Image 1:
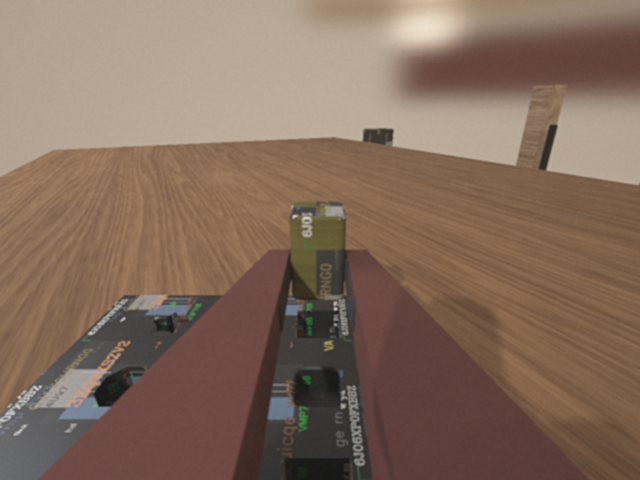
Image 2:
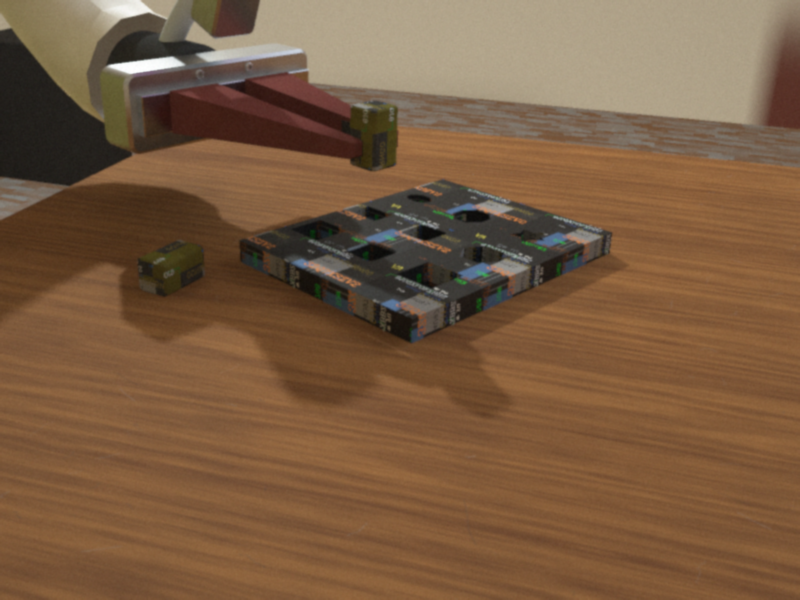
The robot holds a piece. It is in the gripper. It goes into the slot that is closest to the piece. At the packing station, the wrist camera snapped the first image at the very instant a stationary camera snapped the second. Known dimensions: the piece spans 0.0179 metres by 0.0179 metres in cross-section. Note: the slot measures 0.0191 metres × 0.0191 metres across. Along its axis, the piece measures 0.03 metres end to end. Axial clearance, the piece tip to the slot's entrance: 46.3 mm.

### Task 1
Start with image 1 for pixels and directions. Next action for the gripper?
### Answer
It's lined up and straight, so push it straight in.
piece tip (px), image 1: (317, 287)
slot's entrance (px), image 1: (317, 385)
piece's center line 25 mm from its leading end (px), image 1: (317, 222)
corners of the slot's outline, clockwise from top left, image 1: (296, 368), (339, 368), (342, 404), (293, 404)
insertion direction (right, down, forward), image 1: [0.00, 0.93, 0.38]
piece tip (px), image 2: (373, 165)
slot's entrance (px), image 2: (371, 251)
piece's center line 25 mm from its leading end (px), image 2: (373, 115)
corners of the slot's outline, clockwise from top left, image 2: (345, 250), (371, 241), (397, 251), (370, 261)
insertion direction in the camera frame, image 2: [-0.02, 0.91, 0.42]
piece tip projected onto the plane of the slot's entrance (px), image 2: (371, 251)
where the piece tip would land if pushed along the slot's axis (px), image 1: (318, 384)
